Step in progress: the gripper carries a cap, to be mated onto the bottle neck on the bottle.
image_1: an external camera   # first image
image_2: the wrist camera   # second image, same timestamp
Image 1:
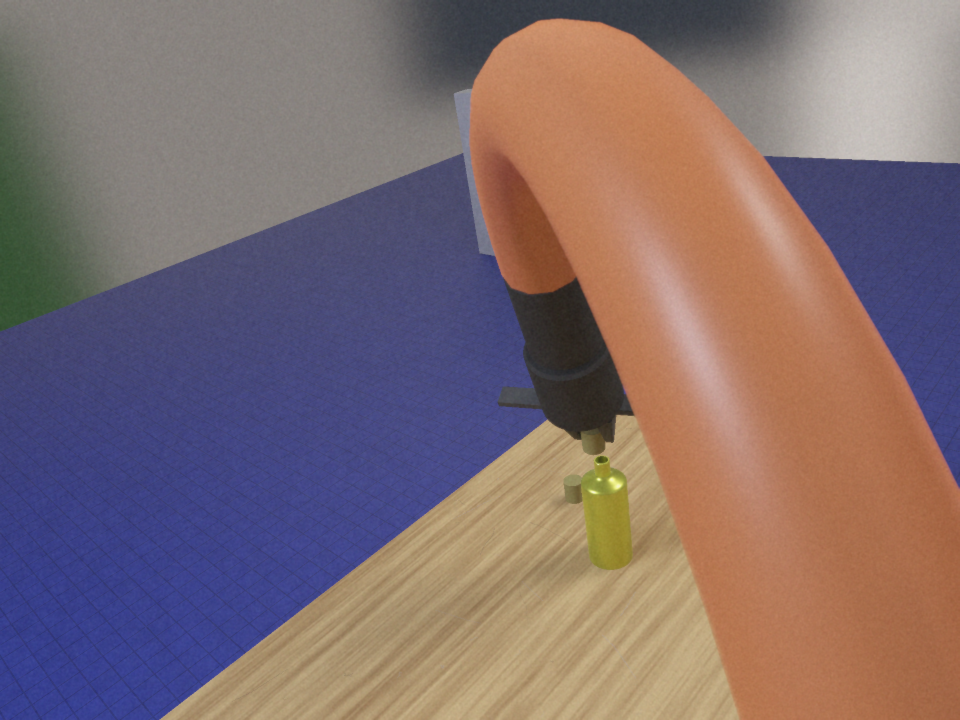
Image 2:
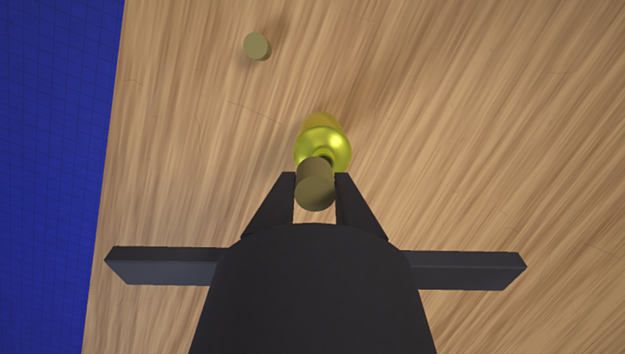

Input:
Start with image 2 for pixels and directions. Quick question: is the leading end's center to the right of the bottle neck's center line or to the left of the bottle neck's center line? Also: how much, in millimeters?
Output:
4.9 mm left

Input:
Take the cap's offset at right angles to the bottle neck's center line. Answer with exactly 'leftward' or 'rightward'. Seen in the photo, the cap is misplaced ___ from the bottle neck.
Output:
leftward

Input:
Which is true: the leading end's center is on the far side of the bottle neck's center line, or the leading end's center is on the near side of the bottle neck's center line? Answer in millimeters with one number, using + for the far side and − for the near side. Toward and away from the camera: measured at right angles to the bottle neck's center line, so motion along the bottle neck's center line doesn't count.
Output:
0.4

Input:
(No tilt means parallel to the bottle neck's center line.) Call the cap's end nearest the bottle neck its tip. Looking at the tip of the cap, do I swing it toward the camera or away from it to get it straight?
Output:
Away

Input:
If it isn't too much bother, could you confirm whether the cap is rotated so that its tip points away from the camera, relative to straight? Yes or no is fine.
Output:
No

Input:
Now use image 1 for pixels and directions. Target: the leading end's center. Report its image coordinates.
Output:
[594, 447]

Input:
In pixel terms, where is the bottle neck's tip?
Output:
[601, 459]

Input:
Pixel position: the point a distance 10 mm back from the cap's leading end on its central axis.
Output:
[593, 438]

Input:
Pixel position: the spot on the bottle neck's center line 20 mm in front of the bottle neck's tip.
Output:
[599, 438]

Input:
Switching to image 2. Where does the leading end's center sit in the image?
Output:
[314, 172]

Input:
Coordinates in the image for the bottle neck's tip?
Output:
[323, 164]

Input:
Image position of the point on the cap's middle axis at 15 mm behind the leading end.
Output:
[314, 187]

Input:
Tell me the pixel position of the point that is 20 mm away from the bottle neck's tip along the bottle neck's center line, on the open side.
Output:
[324, 177]

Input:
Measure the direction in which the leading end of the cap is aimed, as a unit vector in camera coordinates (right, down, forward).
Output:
[-0.02, -0.46, 0.89]

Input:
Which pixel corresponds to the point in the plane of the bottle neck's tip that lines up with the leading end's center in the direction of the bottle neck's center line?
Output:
[314, 165]

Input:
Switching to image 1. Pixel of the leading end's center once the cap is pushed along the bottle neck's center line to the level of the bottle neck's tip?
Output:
[595, 459]
